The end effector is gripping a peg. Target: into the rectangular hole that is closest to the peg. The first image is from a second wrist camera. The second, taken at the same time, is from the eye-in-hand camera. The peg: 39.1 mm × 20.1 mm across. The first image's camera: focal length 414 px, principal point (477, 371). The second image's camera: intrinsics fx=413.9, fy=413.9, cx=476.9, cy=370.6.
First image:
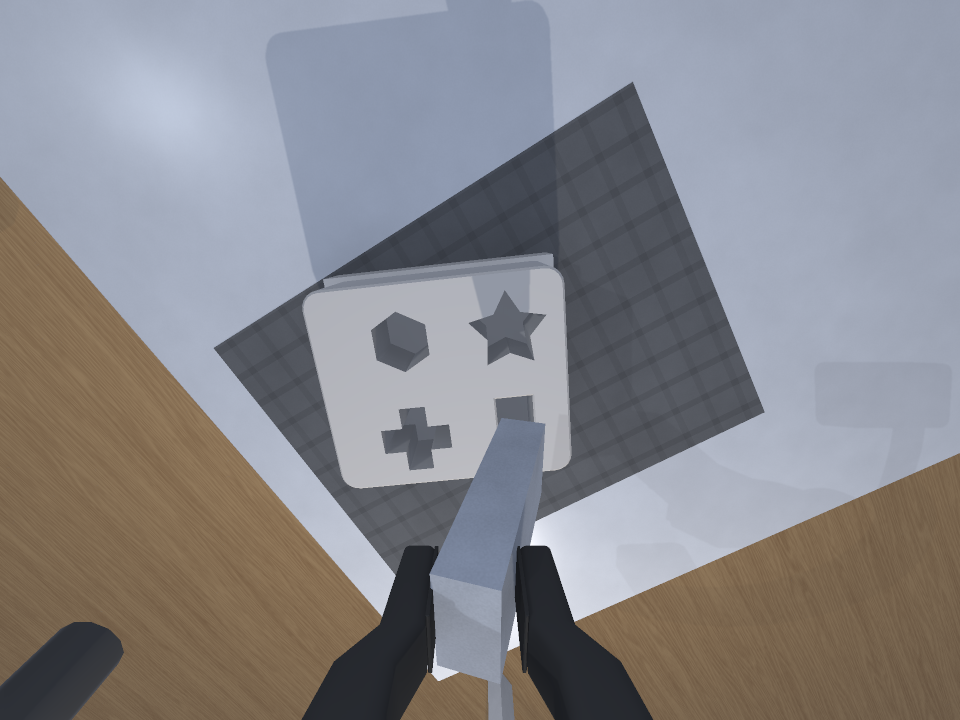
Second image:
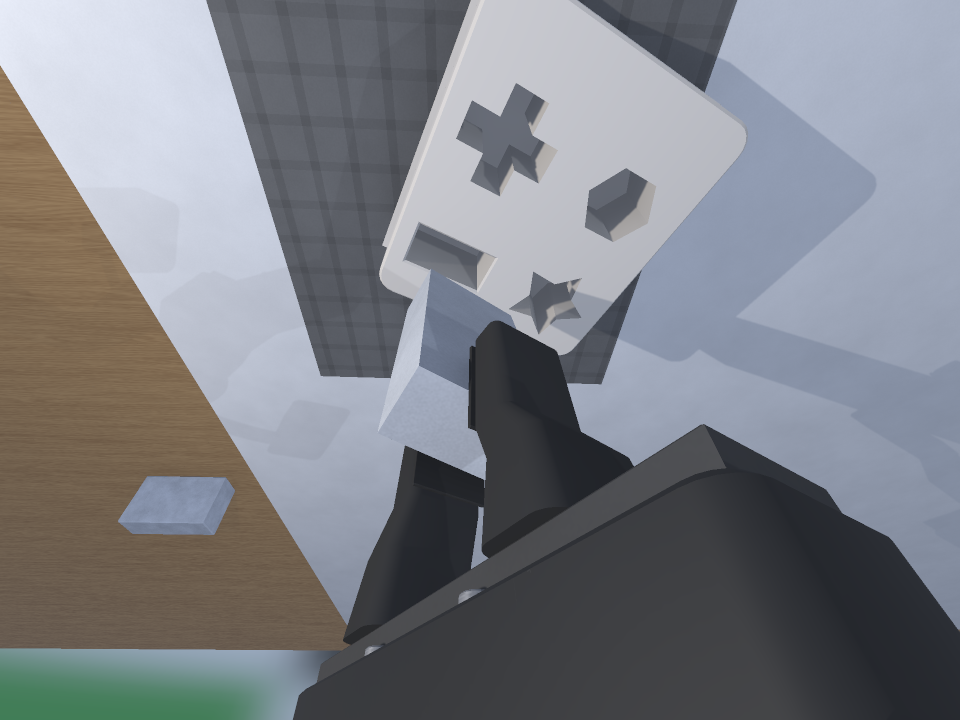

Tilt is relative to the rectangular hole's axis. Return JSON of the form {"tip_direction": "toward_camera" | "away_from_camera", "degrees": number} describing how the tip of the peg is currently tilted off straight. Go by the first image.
{"tip_direction": "toward_camera", "degrees": 2}
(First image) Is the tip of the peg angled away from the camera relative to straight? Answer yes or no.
no
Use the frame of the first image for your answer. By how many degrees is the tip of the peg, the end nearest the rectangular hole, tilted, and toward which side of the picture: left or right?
17° to the right
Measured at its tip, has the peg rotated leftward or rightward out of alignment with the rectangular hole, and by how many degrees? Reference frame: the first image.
Rightward, 17°
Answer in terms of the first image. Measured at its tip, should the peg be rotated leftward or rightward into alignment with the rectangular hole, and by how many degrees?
Leftward, 17°
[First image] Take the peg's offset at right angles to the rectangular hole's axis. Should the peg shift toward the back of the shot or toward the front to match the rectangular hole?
Toward the back
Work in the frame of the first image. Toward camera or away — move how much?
6.3 mm away from the camera.
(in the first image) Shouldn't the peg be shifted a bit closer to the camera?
No
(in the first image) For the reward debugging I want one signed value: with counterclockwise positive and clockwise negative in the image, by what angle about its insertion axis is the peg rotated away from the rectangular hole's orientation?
-6°
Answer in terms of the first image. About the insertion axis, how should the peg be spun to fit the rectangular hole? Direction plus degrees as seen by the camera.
CCW 6°
